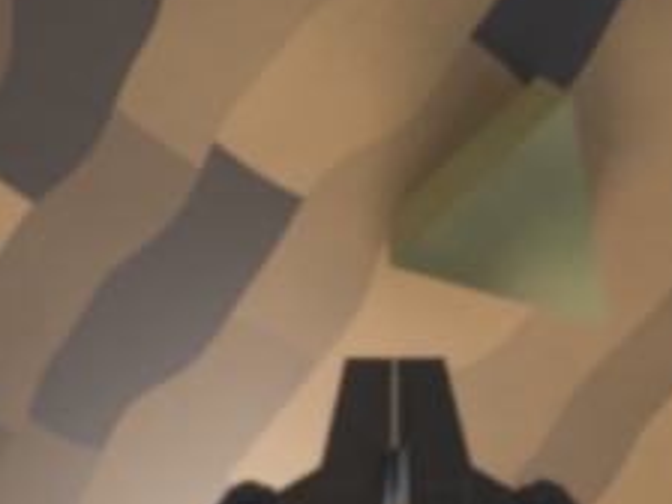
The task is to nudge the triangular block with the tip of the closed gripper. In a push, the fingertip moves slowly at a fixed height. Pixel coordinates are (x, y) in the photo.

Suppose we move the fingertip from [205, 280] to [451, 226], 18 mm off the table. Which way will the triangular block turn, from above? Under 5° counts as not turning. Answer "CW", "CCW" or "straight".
straight
